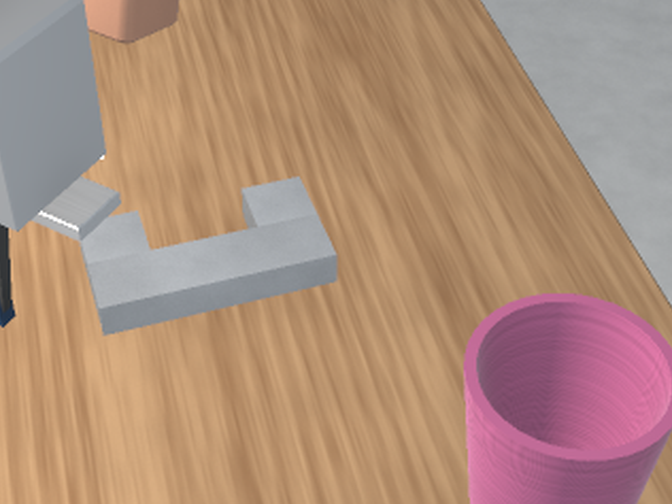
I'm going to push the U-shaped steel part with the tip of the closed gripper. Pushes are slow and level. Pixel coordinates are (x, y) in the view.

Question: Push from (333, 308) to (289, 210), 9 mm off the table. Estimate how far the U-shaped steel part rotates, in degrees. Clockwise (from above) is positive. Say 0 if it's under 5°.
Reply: -34
